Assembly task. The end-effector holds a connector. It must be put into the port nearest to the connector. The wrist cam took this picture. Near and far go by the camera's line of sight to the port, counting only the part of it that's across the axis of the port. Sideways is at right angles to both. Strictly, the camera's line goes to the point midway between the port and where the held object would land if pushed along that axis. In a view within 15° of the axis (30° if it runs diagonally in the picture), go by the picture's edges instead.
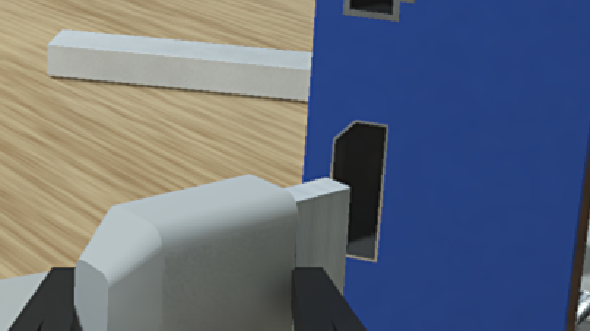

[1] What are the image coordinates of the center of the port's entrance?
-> [355, 189]
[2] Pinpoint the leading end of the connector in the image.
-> [326, 255]
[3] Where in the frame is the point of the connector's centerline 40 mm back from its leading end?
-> [96, 327]
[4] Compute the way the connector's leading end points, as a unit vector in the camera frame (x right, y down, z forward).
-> [0.78, -0.04, 0.63]
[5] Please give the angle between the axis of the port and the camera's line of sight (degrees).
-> 25°
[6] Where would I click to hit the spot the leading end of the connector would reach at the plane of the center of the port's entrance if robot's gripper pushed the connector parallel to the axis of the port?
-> [355, 189]
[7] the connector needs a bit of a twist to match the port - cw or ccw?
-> cw
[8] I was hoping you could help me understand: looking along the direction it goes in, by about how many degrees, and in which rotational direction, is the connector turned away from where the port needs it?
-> 3° counterclockwise
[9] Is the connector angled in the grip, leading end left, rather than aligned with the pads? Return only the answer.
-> no
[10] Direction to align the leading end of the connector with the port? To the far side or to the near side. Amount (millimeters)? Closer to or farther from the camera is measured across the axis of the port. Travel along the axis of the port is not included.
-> 0.0 mm
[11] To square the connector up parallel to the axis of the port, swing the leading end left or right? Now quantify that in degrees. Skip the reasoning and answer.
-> left, 32°
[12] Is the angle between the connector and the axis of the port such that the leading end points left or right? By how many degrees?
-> right, 32°
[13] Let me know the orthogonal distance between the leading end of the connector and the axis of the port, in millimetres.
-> 0.0 mm
